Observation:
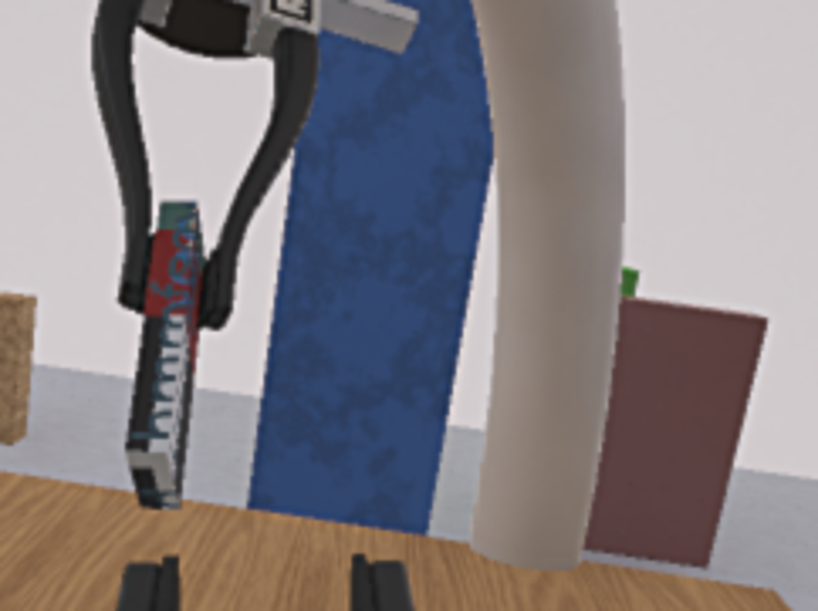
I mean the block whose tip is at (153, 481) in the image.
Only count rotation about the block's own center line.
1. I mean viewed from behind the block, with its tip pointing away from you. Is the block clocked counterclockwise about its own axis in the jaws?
no
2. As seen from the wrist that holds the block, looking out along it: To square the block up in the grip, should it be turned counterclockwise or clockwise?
counterclockwise
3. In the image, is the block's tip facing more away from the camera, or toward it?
toward
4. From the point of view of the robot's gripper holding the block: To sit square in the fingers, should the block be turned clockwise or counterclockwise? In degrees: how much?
21° counterclockwise
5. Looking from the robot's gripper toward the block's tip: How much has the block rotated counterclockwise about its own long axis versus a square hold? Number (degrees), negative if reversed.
-21
